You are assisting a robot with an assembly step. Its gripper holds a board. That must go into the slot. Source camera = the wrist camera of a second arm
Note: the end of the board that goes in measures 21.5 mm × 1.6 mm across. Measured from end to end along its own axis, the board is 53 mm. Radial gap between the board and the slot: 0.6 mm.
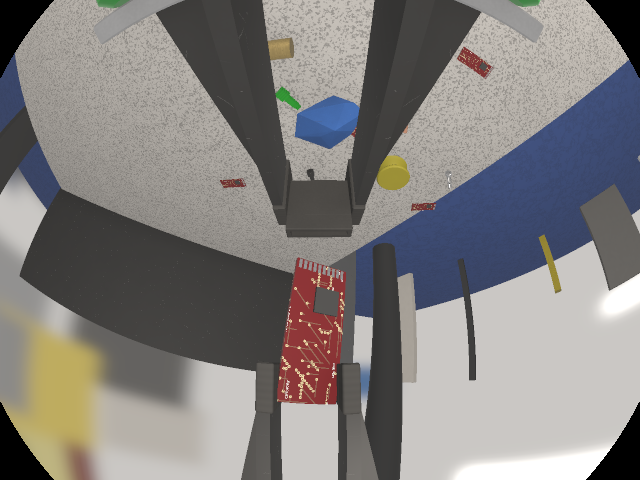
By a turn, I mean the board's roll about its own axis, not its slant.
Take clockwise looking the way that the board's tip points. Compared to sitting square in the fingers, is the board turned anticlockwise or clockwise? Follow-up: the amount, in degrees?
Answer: Clockwise, 24°

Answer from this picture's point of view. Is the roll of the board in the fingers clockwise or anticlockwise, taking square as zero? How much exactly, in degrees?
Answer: Clockwise, 24°

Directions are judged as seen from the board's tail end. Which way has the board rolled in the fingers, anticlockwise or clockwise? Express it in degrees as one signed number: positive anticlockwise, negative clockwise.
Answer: -24
